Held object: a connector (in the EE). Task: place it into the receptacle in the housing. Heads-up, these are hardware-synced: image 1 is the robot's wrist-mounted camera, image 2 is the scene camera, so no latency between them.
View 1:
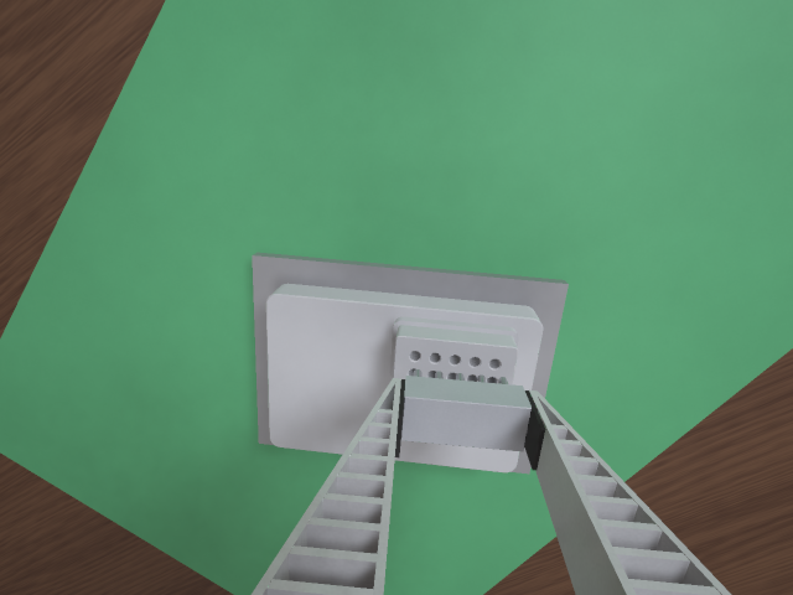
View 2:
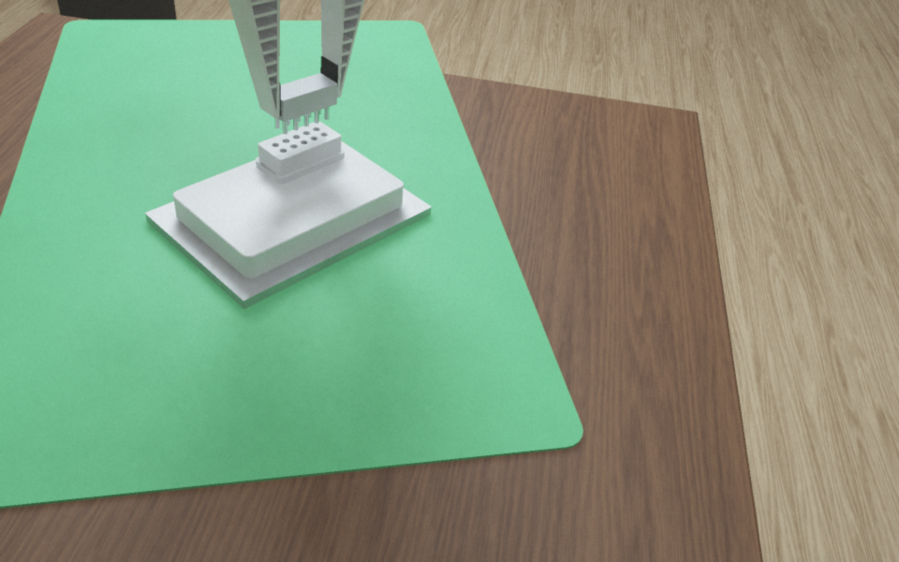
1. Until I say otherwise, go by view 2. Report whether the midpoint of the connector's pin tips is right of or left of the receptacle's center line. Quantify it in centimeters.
right, 0.2 cm
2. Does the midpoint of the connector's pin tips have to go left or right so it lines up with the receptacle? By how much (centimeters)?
left, 0.2 cm
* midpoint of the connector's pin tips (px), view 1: [458, 385]
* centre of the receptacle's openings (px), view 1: [453, 369]
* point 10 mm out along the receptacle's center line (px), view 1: [454, 381]
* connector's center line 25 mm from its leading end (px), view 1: [464, 425]
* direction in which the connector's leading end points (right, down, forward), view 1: [0.05, -0.33, 0.94]
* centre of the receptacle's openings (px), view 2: [300, 139]
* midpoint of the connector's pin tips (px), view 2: [302, 123]
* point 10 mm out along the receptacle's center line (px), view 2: [299, 125]
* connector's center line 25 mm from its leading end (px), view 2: [302, 86]
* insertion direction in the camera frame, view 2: [-0.09, 0.76, 0.65]
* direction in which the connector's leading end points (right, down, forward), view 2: [-0.11, 0.77, 0.63]
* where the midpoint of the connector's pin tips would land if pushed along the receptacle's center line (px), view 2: [302, 139]
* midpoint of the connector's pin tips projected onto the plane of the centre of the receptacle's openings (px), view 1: [457, 371]
